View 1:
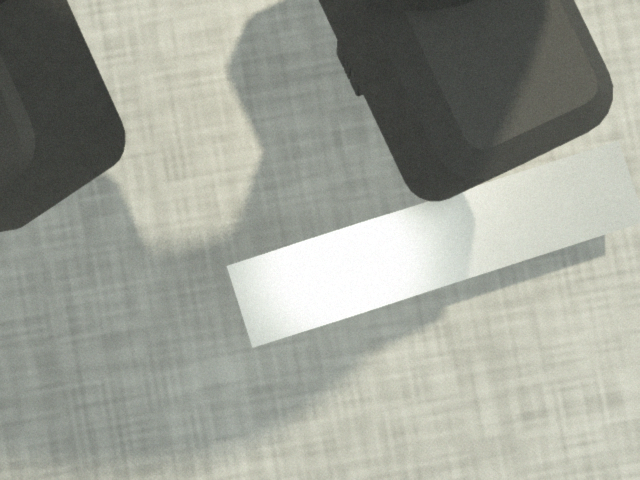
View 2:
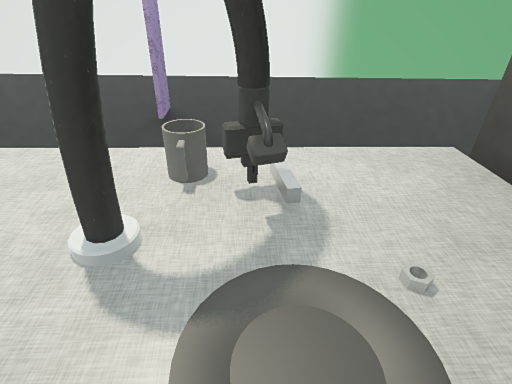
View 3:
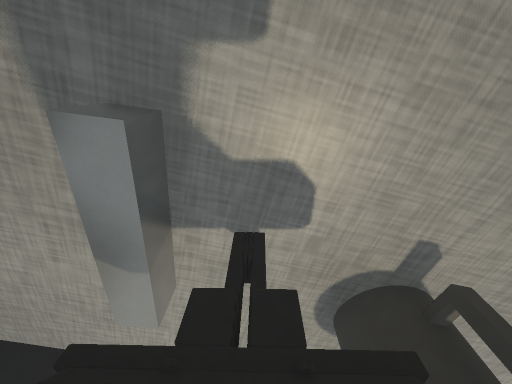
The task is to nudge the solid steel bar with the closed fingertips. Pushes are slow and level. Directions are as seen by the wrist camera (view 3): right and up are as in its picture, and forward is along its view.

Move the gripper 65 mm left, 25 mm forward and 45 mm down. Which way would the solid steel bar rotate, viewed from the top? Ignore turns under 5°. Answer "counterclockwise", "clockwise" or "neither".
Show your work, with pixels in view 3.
The push goes from [249, 242] to [153, 300].
In view 3, it goes mostly left.
The center of mass is at [135, 232].
The push's line passes below the center of mass.
Pushing left, below the center of mass, turns it clockwise.
Answer: clockwise
